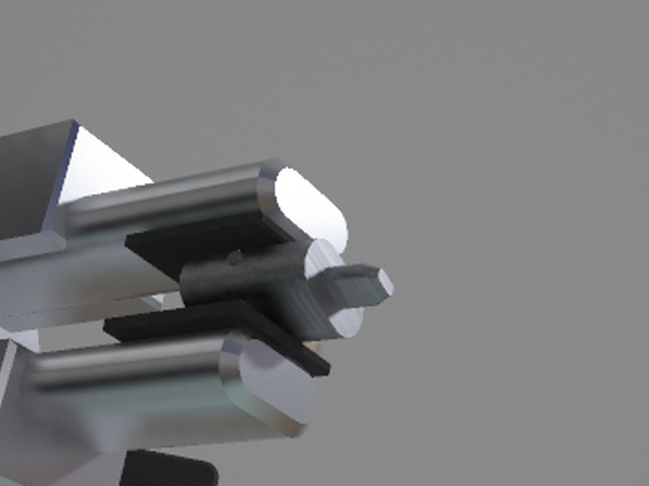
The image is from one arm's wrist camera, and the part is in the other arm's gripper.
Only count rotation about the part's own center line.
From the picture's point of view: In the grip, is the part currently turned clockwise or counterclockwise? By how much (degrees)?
Clockwise, 17°
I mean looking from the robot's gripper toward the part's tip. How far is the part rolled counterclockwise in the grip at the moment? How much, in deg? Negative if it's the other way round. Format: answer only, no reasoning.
17
